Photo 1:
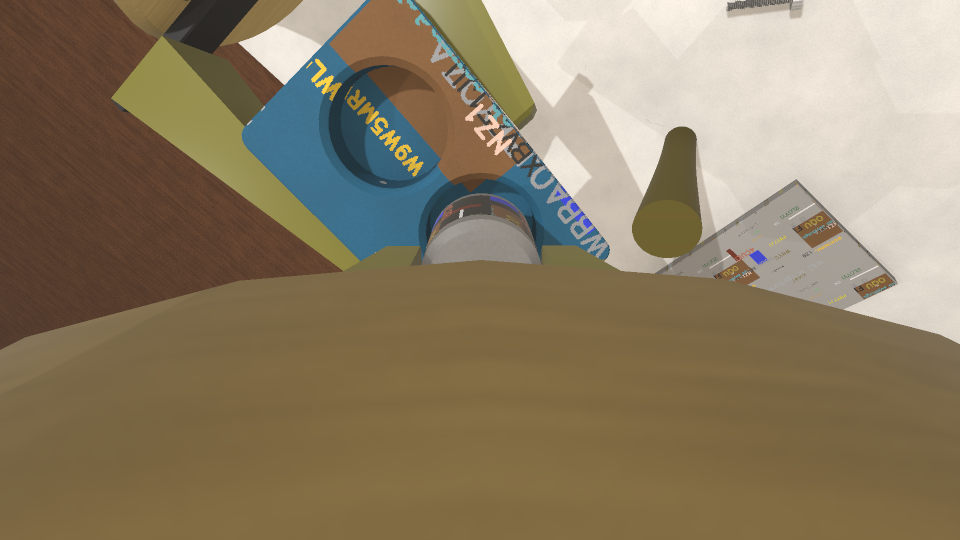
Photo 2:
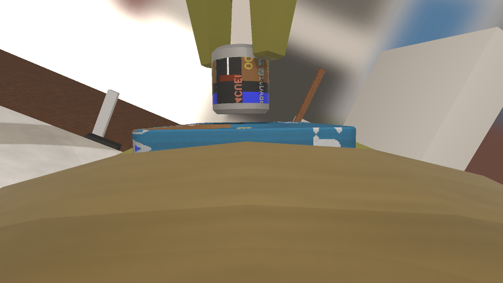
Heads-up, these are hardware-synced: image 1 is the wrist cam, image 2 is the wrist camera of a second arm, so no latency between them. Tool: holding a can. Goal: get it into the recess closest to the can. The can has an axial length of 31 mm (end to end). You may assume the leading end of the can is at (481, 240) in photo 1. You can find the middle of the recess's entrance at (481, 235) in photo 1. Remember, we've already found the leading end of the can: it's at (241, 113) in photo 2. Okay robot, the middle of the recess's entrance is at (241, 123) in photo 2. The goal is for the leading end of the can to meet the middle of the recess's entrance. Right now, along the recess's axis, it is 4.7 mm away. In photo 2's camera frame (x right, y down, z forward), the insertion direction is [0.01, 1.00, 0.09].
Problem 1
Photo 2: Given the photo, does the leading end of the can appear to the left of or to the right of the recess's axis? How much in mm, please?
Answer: 0.0 mm
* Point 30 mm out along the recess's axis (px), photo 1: (481, 273)
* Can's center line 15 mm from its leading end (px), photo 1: (481, 258)
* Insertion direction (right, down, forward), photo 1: [0.00, -0.36, 0.93]
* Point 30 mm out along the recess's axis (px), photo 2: (240, 62)
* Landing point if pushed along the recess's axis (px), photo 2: (241, 123)
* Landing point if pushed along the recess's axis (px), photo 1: (481, 235)
